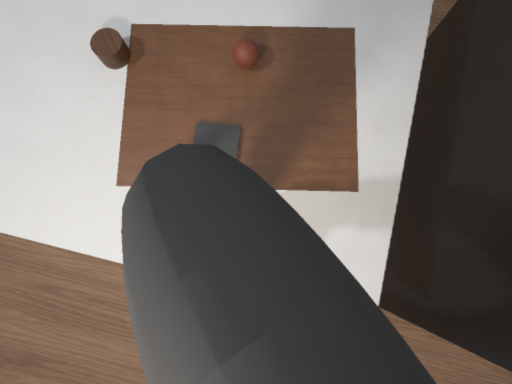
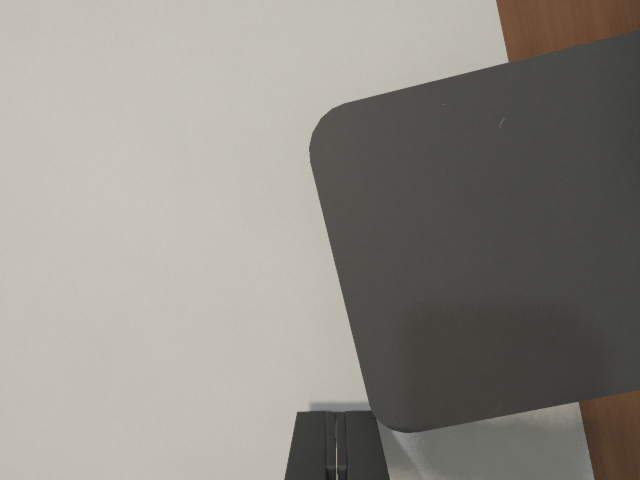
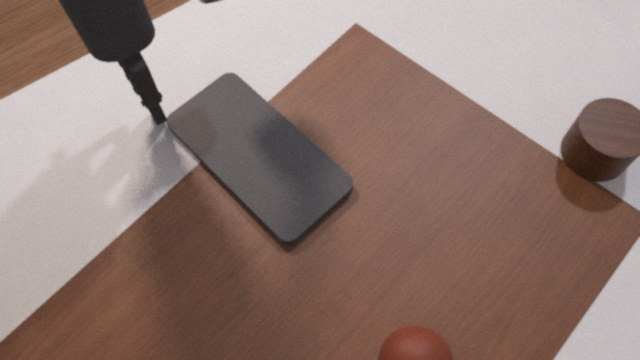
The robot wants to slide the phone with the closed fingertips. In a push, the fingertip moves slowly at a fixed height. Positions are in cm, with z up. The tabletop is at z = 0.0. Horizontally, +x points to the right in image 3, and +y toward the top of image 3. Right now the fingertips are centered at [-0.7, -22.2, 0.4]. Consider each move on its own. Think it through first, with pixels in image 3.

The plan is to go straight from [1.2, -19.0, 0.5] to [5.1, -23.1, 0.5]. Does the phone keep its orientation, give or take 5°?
Center of mass: [257, 153]
Path: [183, 83] to [225, 122]
The line of the push goes through the center of mass.
That leaves almost no lever to turn it.
Answer: Yes.

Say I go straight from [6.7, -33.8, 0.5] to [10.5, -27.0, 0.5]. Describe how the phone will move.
Center of mass: [257, 153]
Path: [235, 241] to [287, 162]
Looking along the push, its line passes 2.6 cm right of the center of mass.
Pushing on the right turns it counterclockwise.
Answer: It slides, and turns counterclockwise by about 25° (seen from above).
